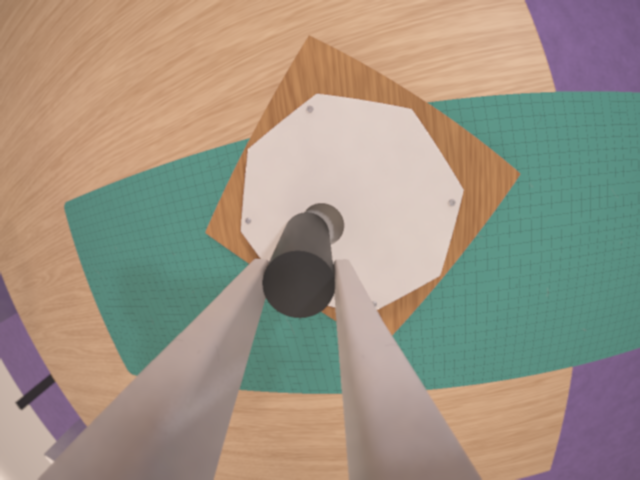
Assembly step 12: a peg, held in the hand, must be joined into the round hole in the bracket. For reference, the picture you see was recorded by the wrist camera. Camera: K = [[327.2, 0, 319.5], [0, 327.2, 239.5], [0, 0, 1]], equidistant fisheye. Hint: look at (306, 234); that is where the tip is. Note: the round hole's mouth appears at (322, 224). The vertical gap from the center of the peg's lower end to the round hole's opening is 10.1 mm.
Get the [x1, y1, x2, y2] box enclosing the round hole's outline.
[300, 202, 344, 245]
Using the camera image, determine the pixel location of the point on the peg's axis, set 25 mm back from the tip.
(304, 246)
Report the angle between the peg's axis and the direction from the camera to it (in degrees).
14
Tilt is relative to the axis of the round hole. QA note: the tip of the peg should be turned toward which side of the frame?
Right
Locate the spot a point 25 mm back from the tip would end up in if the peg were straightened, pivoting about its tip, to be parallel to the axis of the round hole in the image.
(294, 248)
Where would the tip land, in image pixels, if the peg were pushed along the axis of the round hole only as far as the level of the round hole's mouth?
(310, 230)
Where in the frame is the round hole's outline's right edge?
(344, 226)
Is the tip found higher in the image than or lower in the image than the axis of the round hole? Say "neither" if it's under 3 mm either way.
lower
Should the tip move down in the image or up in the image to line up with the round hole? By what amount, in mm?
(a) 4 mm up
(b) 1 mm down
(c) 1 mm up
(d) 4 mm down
a
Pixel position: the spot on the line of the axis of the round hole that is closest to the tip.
(318, 229)
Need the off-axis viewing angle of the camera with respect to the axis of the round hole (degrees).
20
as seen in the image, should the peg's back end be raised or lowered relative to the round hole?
it should be lowered.
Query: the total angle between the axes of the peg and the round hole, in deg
13
